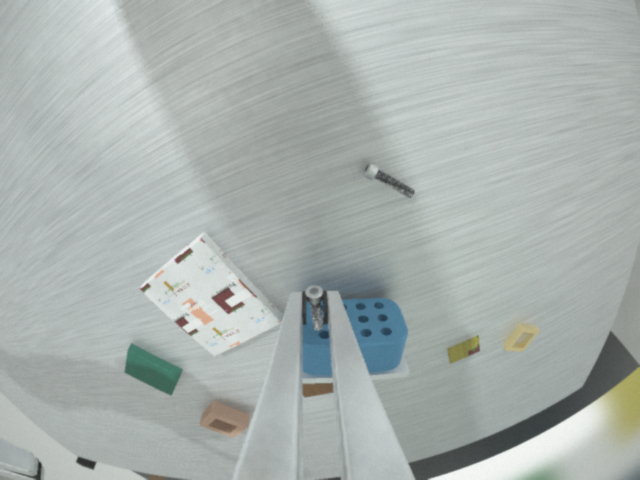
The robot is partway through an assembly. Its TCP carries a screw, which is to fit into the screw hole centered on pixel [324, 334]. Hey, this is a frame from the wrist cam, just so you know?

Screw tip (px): (318, 326)
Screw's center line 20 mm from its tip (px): (315, 305)
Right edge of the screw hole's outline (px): (330, 334)
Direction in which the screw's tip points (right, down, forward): [0.07, 0.79, 0.60]

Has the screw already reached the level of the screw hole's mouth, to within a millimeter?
No
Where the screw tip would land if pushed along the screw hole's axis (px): (318, 331)

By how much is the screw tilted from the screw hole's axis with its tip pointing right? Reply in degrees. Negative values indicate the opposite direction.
+3

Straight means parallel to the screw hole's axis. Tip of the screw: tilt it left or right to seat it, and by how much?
Left by 3°

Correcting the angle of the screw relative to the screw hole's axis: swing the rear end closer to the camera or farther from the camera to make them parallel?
Farther

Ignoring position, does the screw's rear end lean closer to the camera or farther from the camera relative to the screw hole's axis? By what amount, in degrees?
10° closer

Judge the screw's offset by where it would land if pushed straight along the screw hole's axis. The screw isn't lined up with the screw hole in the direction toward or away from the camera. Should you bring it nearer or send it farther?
Nearer

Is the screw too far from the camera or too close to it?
Too far from the camera, by 3.2 mm.
